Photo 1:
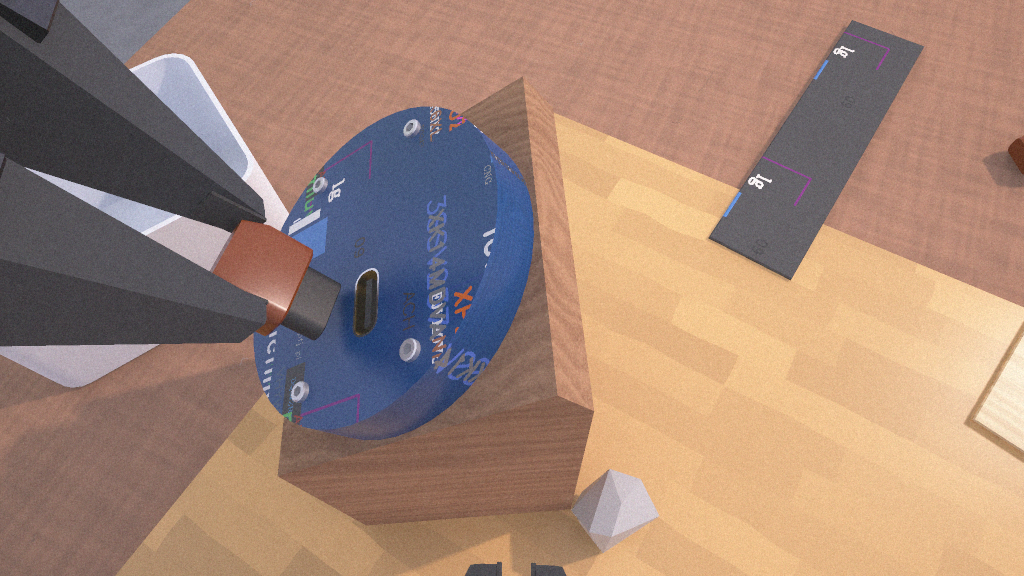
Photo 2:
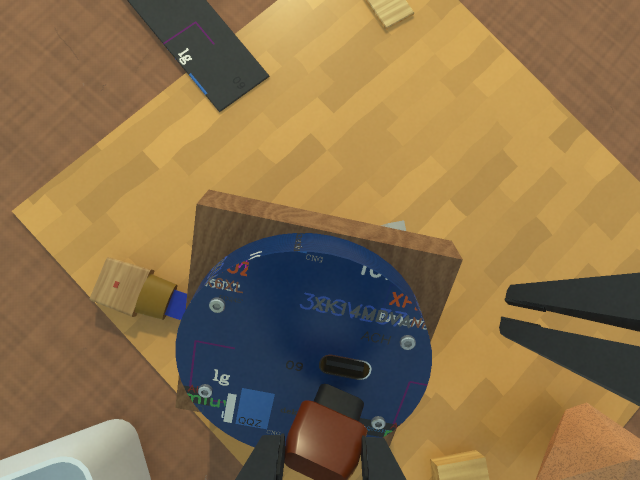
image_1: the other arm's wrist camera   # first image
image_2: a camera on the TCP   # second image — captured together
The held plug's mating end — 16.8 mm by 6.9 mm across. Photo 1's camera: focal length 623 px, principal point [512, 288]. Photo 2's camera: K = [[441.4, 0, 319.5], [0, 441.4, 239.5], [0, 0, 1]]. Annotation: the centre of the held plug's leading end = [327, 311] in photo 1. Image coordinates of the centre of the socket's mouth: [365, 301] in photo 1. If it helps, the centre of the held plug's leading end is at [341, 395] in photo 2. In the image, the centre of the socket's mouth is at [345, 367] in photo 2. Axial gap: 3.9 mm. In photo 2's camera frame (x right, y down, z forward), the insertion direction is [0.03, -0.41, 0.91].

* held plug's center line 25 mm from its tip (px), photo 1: [233, 262]
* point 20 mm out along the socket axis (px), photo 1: [299, 272]
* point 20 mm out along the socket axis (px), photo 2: [346, 410]
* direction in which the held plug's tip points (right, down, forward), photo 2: [0.33, -0.54, 0.77]
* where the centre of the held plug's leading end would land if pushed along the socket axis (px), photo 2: [341, 388]
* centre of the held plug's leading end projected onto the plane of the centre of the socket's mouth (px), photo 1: [340, 316]
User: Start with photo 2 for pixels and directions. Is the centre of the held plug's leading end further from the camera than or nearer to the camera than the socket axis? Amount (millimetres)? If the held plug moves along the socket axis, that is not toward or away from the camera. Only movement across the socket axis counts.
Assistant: further, 9.5 mm
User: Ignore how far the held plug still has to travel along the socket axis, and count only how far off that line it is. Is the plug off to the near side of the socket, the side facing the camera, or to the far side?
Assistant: far
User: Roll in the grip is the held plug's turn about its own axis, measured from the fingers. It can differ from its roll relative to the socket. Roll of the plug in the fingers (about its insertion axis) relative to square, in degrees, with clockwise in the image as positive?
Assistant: 12°
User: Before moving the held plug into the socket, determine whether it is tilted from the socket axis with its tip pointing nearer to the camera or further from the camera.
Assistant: nearer
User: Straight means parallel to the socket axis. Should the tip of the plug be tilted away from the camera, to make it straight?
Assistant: Yes
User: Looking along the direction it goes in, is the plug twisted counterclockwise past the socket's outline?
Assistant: No.
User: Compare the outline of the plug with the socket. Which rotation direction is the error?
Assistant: Clockwise
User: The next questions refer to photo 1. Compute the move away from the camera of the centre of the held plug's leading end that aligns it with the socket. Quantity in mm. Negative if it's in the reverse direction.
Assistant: -7.5
